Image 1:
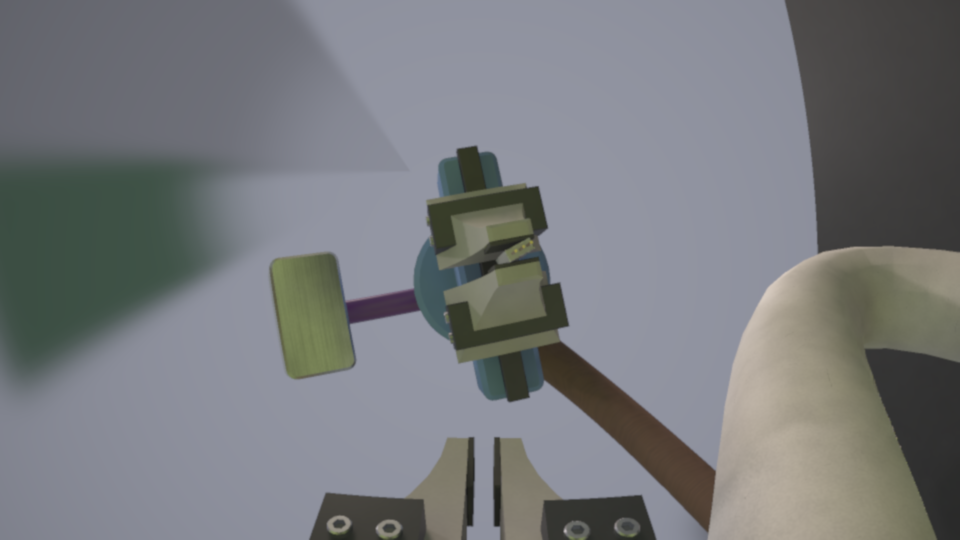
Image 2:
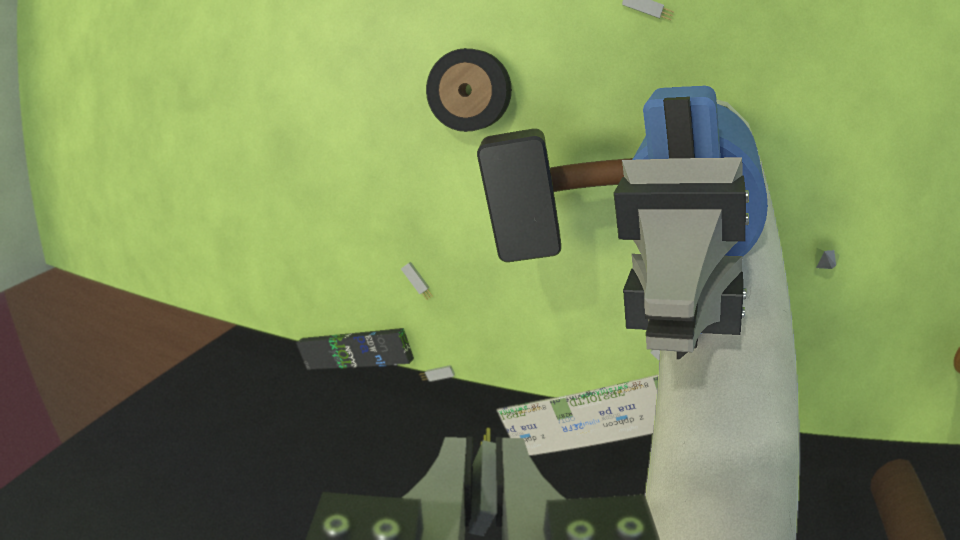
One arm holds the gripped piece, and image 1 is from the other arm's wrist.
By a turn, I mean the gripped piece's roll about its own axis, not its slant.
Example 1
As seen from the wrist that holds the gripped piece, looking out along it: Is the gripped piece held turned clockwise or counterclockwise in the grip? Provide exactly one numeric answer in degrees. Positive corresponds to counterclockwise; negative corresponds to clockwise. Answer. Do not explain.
-18
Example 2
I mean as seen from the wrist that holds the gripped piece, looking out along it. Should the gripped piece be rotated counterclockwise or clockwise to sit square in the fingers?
Counterclockwise
